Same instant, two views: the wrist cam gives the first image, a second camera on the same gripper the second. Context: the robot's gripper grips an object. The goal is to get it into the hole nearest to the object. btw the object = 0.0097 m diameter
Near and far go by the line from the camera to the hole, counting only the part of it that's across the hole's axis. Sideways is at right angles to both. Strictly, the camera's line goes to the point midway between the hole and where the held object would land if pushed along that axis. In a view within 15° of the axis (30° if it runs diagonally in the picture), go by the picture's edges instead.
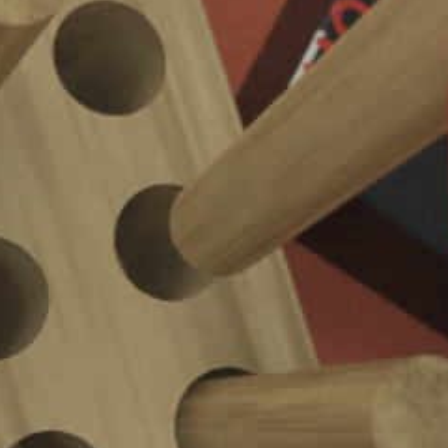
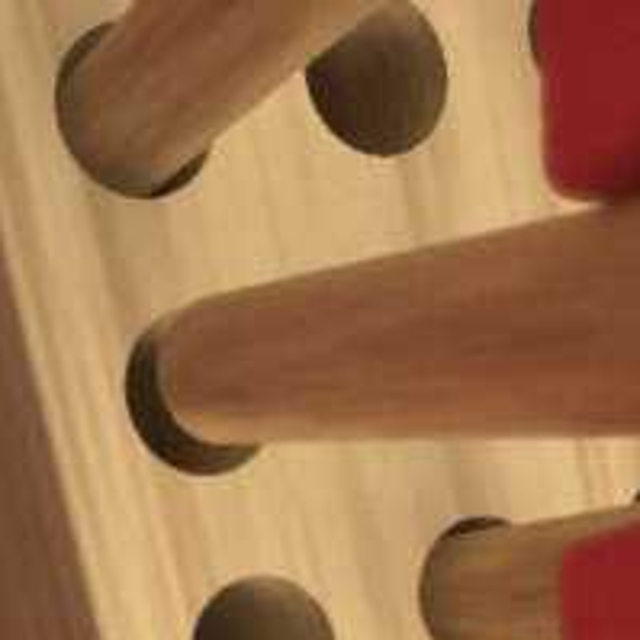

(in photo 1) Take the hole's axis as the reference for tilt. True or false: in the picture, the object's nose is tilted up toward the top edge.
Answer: False
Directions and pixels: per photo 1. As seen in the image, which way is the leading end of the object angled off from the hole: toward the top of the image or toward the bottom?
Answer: bottom
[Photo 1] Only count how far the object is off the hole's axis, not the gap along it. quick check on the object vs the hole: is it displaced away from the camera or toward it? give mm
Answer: away from the camera, 1.7 mm
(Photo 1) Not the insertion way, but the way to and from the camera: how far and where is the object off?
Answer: 1.7 mm too far from the camera
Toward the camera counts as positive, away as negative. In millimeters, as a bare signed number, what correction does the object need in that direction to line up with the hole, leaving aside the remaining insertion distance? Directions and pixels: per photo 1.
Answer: 1.7
